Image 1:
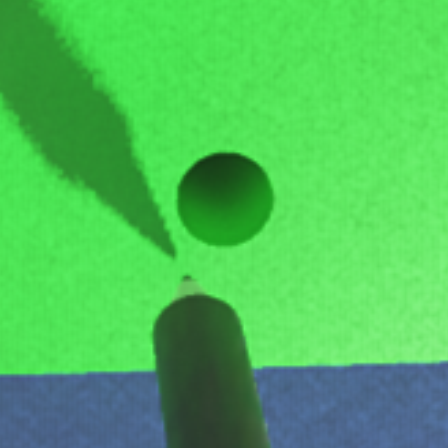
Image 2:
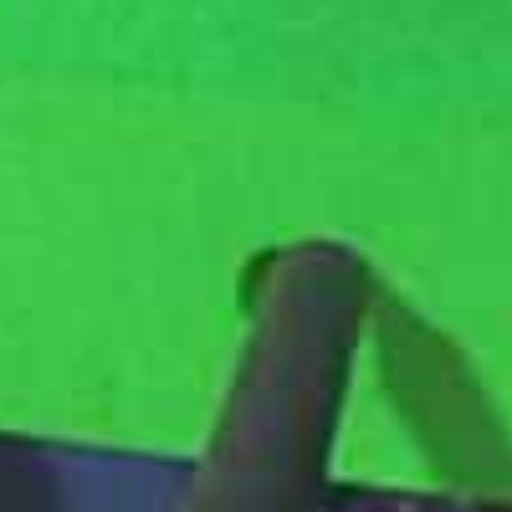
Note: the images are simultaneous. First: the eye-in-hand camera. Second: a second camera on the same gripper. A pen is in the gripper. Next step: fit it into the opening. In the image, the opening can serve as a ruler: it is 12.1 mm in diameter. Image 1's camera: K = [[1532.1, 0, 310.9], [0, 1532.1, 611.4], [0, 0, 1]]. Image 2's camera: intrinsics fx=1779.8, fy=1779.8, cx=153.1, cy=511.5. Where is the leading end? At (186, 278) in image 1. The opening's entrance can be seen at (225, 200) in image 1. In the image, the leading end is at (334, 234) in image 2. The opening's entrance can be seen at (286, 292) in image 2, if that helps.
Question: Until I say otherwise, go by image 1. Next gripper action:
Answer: Swing the pen's back end 4 degrees toward the viewer, pivoting on its leading end. Shift the pen 7 mm to the right and 8 mm toward the viewer. Then push it straight in.
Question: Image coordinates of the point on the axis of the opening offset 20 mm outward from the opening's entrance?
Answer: (244, 264)
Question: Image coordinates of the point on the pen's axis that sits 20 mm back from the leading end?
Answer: (202, 360)
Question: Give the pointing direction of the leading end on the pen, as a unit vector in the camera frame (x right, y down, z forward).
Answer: [-0.15, -0.64, 0.76]
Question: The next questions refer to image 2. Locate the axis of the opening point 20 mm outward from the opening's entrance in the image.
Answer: (260, 380)
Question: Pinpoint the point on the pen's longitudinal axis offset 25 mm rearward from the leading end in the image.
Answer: (306, 327)
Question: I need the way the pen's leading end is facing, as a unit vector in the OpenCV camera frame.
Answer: [0.20, -0.50, 0.85]
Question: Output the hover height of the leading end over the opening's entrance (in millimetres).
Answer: 2
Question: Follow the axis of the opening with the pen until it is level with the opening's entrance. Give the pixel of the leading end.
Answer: (336, 226)
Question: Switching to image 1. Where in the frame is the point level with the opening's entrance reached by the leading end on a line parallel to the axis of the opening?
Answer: (185, 271)
